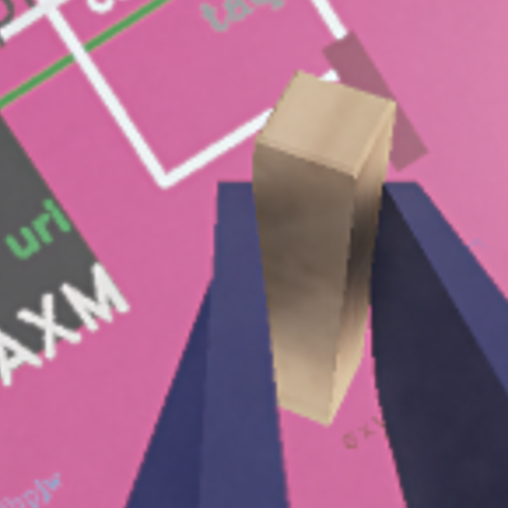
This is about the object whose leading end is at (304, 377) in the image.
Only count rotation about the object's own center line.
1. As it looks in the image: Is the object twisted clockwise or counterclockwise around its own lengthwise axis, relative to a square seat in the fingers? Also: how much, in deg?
25.2° clockwise
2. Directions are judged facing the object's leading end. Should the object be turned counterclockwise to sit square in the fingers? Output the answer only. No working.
No
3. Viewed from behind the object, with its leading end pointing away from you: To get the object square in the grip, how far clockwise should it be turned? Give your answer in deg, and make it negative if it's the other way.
-25.2
